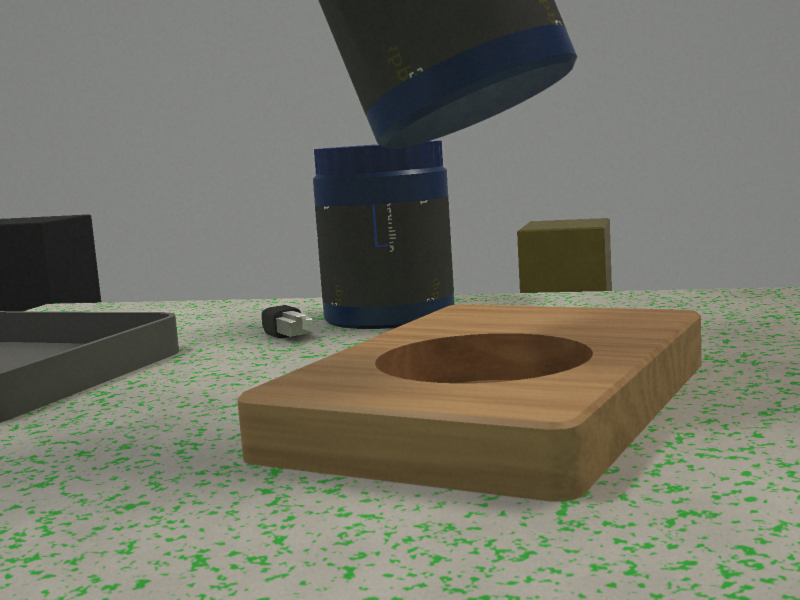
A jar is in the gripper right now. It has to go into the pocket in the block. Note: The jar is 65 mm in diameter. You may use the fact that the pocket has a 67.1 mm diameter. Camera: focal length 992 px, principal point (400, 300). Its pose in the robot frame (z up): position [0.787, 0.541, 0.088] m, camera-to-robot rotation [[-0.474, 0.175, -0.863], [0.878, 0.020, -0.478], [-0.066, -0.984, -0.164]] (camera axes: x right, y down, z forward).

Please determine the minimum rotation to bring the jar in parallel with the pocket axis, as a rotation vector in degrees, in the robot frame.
[-21, -1, 0]
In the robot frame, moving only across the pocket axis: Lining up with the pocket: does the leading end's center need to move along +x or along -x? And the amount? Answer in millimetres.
+x, 6 mm
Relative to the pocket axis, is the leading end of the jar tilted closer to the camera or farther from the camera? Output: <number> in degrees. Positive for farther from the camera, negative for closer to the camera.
-8
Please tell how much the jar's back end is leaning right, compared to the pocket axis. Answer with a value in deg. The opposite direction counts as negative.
-19
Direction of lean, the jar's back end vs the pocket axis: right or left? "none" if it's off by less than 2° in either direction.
Left
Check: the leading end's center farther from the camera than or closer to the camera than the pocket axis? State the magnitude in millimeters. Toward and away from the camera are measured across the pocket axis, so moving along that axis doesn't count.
Farther, 6 mm
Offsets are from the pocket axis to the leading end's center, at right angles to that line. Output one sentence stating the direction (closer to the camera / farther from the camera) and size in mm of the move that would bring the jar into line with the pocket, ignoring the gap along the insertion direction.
Move it 6 mm closer to the camera.
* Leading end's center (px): (478, 107)
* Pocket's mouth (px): (482, 355)
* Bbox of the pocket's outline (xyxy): [375, 333, 592, 383]
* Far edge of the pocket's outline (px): (482, 334)
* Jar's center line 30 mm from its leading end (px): (441, 16)
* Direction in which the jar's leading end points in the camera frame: [0.38, 0.92, 0.00]
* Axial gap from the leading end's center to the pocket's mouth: 75 mm
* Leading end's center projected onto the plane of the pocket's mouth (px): (491, 351)
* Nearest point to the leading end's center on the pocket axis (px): (469, 108)
